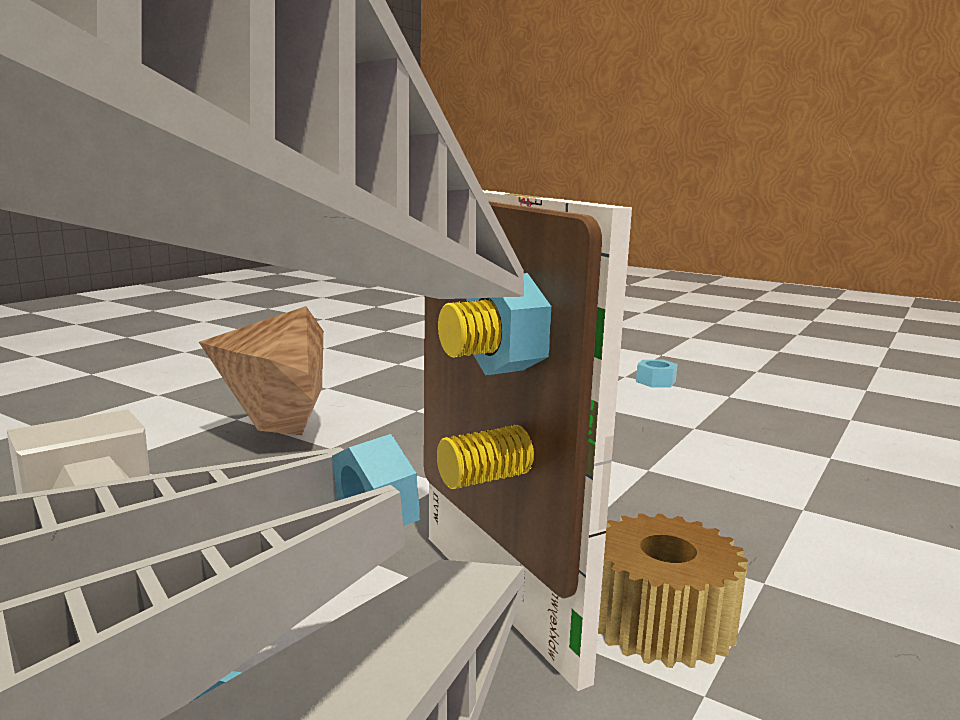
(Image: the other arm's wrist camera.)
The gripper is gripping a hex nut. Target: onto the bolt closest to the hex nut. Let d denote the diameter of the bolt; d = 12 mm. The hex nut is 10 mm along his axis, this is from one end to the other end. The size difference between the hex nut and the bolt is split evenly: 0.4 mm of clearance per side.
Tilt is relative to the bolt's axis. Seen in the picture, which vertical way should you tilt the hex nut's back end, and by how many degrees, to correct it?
Up, 7.7°
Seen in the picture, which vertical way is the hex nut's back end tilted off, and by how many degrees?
Down, 7.7°
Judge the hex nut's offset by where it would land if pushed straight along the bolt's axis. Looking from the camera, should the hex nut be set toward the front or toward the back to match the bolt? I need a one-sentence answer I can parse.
It should be set toward the front.
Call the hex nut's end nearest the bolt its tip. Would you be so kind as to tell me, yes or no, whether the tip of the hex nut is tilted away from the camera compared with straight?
Yes
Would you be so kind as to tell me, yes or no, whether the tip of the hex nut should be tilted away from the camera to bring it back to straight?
No
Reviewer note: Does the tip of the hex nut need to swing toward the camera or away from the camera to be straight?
The tip needs to swing 3.3° toward the camera.
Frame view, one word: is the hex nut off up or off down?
down
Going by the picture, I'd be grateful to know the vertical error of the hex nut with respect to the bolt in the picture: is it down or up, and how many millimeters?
Down, 1.2 mm
